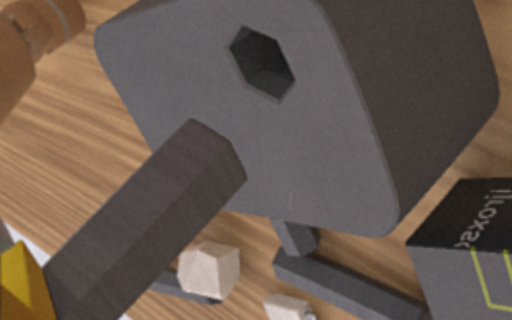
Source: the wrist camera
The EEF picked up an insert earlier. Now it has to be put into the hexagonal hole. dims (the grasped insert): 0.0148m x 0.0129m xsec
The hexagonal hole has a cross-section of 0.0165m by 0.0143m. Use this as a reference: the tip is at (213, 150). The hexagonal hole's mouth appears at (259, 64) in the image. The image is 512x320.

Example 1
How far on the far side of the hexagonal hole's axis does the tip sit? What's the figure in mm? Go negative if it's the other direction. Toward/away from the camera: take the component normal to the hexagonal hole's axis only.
-11.1

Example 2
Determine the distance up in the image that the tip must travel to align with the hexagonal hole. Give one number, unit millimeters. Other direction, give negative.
7.0

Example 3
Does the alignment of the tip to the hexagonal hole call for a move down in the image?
no

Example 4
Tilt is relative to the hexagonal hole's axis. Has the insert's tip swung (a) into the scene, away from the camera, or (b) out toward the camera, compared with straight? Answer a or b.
b

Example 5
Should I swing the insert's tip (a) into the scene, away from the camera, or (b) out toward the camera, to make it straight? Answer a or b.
a

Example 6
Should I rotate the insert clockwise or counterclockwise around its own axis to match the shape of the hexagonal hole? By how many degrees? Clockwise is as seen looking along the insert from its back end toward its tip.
9° counterclockwise

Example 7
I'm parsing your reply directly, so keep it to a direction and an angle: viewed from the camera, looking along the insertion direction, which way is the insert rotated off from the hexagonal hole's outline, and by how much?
clockwise 9°

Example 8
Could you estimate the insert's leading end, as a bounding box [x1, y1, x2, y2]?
[184, 121, 244, 179]

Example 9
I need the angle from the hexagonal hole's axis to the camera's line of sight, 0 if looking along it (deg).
51

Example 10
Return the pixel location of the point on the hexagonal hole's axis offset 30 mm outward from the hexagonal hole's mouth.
(153, 144)

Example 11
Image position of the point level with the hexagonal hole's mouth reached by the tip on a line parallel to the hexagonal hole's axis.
(312, 72)

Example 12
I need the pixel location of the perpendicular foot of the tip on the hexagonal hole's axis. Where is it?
(162, 137)
